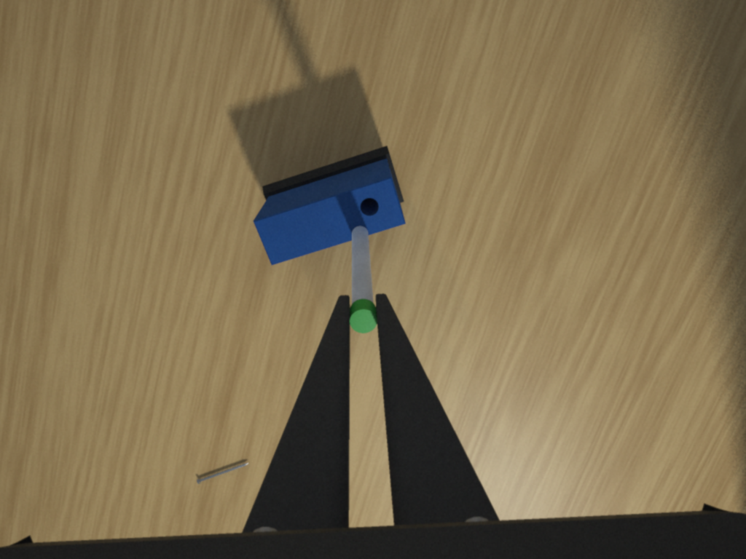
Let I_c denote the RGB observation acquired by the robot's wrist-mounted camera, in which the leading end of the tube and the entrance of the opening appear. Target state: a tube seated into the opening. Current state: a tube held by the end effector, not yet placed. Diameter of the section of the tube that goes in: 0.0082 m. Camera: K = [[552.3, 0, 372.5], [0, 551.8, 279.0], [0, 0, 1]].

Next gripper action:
Tilt the tube's back end 3° to the near side, pivoting on its tip. Move the tube 5.0 mm right and 13.2 mm to the near side. Then push it straight in.

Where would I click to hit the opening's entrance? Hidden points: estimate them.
(369,206)

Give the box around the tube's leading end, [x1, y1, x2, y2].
[352, 226, 367, 239]

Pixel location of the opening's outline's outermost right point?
(378,206)

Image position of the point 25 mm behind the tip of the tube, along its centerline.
(360,252)

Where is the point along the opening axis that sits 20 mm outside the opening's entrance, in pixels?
(370,218)

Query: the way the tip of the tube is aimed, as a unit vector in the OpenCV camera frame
[-0.03, -0.43, 0.90]

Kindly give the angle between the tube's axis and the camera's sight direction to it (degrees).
21

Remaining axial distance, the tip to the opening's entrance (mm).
Can't tell exactly from nearly end-on: probably 0 to 14 mm. A look from the side would help.

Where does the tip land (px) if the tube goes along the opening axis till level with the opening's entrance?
(360,232)

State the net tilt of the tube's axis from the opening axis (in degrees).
3
